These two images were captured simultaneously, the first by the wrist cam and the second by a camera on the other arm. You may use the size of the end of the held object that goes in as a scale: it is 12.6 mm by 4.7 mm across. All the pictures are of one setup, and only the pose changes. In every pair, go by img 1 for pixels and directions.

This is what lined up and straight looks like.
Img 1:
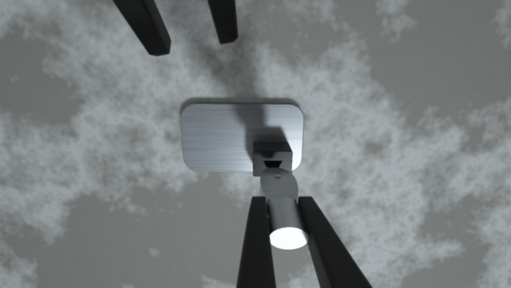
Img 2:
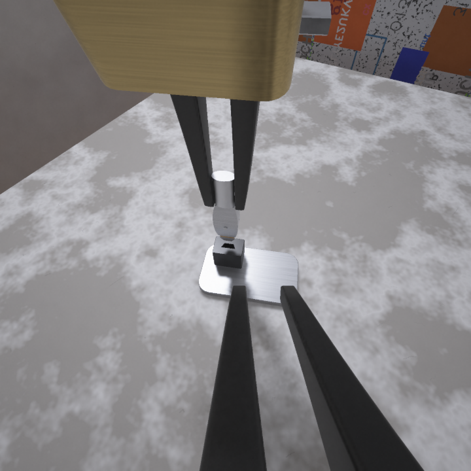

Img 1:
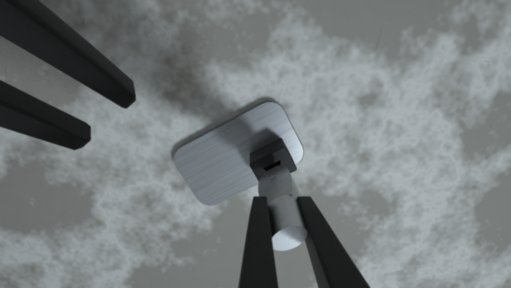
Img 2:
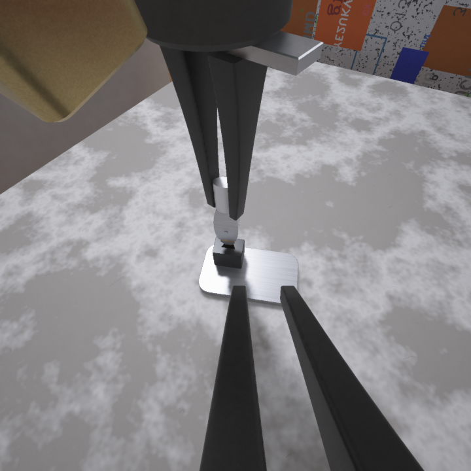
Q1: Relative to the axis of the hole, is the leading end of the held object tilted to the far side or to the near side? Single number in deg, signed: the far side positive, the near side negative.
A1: 0
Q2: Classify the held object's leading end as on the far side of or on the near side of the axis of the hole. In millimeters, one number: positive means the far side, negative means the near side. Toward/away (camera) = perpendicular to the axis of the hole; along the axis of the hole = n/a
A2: 0
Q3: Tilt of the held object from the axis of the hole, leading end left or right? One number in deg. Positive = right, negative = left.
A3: 0
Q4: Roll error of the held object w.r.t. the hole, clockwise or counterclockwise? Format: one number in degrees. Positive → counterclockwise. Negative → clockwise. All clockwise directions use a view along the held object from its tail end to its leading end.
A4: 0
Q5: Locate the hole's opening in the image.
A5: (273, 167)

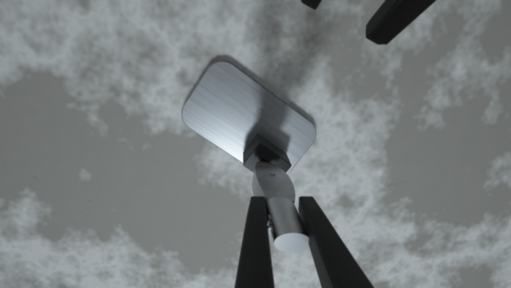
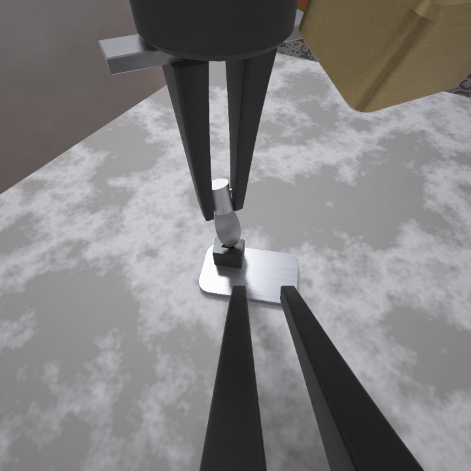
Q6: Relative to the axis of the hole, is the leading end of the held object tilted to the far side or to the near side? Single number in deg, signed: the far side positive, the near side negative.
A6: -5
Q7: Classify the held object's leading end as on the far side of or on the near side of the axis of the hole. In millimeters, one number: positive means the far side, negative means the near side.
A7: -2
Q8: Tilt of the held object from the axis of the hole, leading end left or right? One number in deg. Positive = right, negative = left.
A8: -4
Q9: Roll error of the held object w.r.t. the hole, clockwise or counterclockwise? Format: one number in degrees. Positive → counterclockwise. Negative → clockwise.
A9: +25
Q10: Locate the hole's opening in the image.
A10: (267, 165)

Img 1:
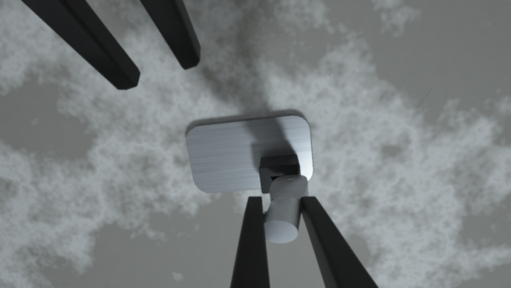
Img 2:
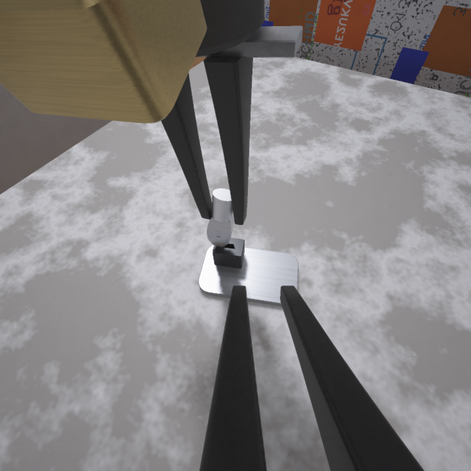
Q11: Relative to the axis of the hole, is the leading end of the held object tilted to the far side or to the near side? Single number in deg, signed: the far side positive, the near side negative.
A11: +5
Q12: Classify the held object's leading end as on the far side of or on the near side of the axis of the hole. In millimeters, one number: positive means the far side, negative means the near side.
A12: -1
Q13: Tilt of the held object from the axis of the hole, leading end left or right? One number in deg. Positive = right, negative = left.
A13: +8
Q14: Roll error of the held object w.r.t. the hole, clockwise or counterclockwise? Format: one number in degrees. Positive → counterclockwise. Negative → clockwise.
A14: -1
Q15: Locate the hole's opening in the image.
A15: (280, 179)

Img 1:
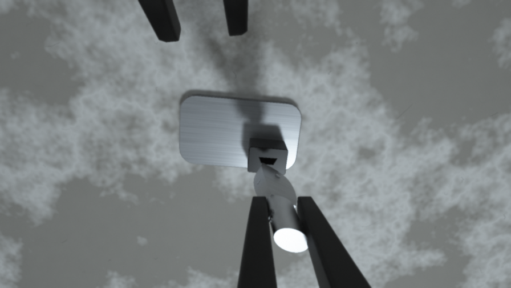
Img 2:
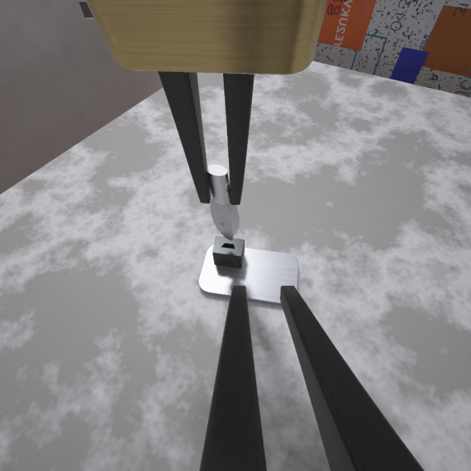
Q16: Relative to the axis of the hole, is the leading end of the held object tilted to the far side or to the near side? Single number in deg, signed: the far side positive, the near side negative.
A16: -3
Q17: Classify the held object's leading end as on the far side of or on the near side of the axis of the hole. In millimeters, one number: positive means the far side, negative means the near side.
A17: -1
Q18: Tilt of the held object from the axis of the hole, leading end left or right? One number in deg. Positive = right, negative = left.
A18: -4
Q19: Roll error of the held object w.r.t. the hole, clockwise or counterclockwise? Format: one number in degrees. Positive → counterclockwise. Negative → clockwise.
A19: -25
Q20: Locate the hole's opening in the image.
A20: (267, 161)

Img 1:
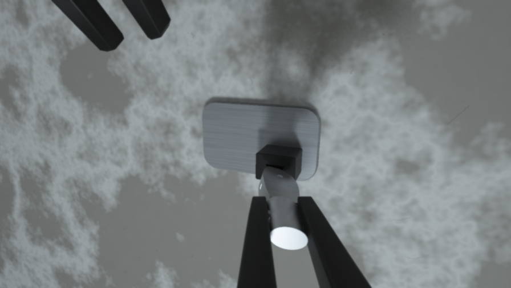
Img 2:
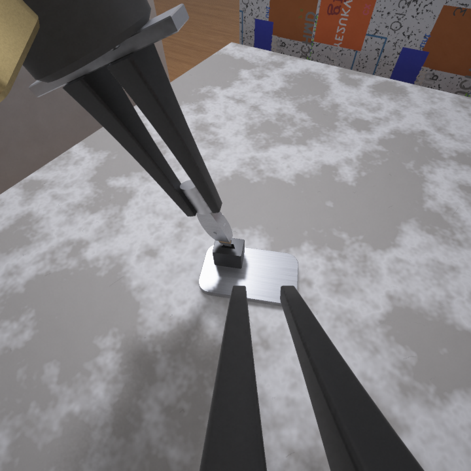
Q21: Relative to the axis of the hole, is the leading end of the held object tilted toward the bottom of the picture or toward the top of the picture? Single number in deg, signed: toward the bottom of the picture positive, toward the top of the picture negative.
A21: -1
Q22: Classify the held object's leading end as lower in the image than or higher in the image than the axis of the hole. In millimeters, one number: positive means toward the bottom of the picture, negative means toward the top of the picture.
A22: 0
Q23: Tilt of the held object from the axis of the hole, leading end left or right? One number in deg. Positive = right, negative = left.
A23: -21
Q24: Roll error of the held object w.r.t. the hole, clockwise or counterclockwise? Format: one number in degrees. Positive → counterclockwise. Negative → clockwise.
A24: -15
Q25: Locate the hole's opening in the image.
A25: (274, 168)
